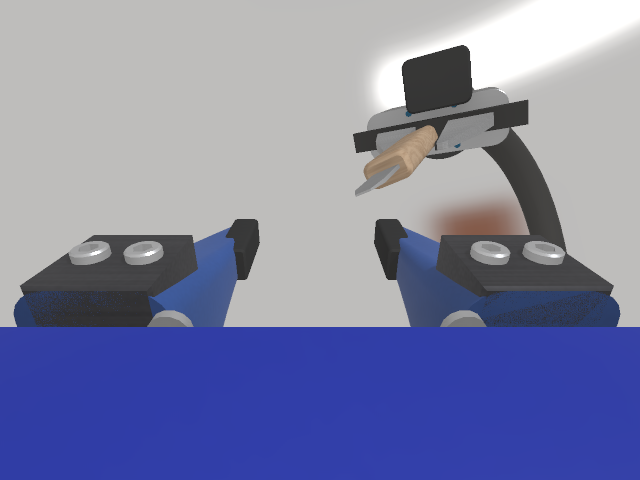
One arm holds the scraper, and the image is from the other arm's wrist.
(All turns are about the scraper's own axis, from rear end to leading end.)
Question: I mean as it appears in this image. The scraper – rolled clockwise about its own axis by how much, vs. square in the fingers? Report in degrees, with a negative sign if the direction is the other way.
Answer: -16
